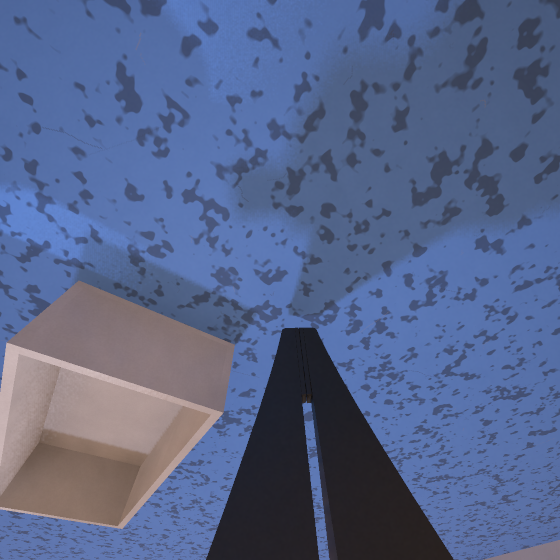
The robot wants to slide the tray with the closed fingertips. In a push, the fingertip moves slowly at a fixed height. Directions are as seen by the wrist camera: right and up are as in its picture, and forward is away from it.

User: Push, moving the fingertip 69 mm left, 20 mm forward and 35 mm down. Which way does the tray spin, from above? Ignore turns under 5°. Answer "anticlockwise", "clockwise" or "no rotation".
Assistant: no rotation
